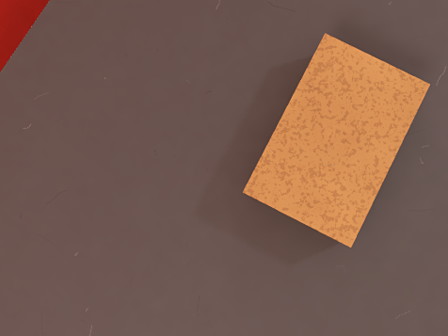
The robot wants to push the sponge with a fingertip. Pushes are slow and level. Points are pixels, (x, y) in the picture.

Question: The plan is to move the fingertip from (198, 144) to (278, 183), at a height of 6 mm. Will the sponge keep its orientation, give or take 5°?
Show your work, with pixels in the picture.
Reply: In the picture, it goes mostly right.
The center of mass is at (334, 141).
The push's line passes below the center of mass.
Pushing right, below the center of mass, turns it counterclockwise.
Answer: No
